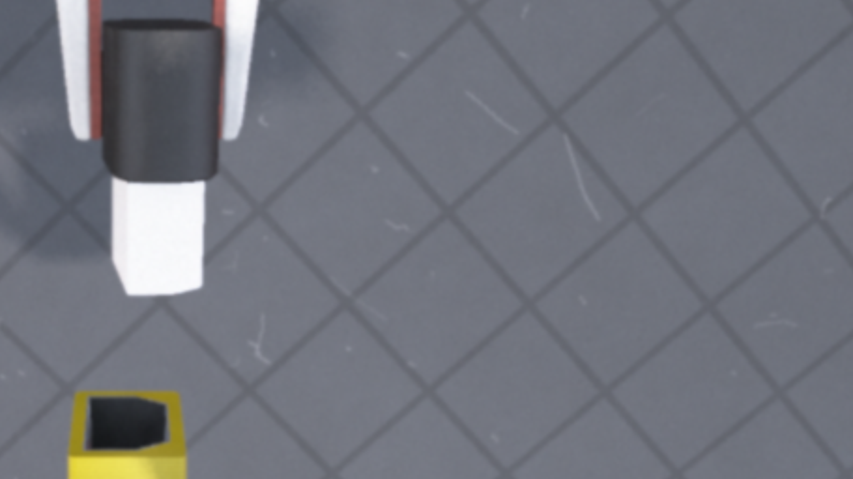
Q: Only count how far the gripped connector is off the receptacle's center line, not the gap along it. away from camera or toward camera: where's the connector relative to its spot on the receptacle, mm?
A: away from camera, 12.2 mm
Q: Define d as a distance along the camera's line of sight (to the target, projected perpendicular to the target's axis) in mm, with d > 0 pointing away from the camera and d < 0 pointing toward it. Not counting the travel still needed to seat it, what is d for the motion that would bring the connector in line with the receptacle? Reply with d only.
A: -12.2
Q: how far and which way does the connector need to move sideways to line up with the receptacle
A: 3.9 mm left
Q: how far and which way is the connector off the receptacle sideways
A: 3.9 mm right
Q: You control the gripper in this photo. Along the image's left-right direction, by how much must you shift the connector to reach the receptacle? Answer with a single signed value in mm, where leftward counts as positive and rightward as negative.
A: +3.9 mm
